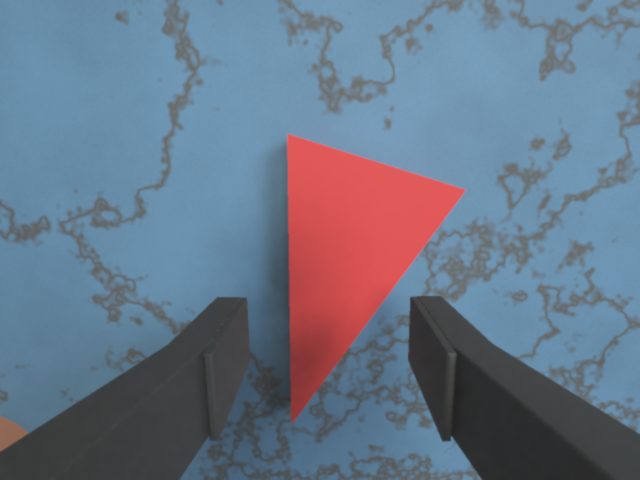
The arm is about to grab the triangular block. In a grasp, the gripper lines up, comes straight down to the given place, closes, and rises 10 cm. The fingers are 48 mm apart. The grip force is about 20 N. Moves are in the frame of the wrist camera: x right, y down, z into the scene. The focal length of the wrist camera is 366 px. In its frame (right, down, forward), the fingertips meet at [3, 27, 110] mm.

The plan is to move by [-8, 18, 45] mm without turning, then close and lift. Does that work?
Yes

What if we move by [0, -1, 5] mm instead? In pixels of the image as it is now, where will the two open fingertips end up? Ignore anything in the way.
[252, 323] and [404, 322]

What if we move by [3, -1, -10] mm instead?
[251, 333] and [427, 333]

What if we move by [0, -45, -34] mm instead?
[218, 153] and [447, 149]

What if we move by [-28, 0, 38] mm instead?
[198, 306] and [317, 305]

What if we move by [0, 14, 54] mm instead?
[272, 331] and [379, 331]
